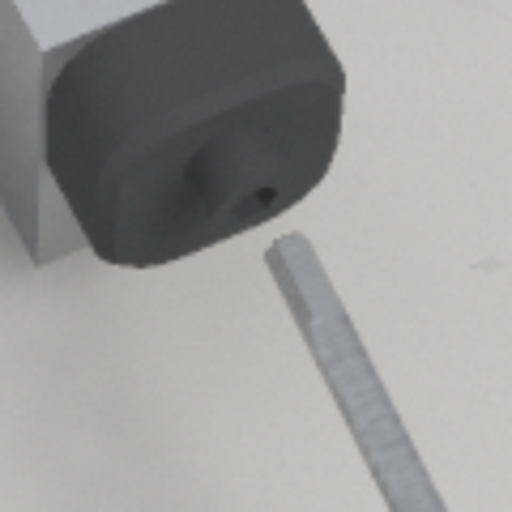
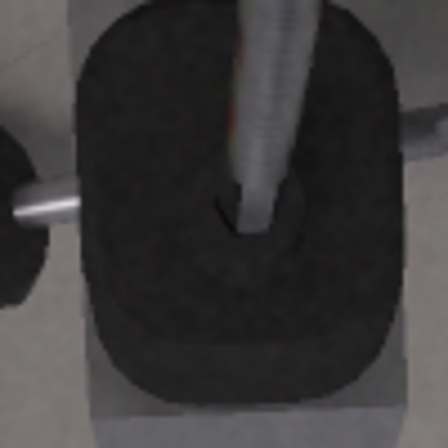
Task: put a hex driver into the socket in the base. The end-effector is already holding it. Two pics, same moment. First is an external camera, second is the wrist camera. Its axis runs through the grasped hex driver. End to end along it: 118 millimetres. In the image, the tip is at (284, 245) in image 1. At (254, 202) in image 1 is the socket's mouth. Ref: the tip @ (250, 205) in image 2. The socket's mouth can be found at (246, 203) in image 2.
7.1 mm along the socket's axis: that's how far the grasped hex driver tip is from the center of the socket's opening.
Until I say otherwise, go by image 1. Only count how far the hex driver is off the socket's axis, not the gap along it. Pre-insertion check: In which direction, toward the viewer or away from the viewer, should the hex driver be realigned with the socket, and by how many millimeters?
Away from the viewer, 3 mm

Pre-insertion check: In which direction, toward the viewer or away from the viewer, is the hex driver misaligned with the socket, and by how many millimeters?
Toward the viewer, 3 mm

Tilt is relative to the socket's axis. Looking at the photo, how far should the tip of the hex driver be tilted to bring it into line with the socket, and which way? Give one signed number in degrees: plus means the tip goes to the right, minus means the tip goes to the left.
-3°

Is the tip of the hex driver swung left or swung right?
It's swung right.

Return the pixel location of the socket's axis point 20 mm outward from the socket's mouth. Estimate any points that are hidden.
(342, 357)

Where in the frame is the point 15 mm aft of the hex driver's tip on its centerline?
(345, 365)

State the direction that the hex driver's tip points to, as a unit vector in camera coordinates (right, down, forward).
[-0.37, -0.78, 0.50]

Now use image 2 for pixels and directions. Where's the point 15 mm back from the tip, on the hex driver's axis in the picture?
(262, 127)

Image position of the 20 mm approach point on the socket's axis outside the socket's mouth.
(248, 102)

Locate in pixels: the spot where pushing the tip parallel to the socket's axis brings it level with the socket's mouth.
(250, 236)

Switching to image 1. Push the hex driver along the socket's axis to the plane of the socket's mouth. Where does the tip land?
(253, 190)
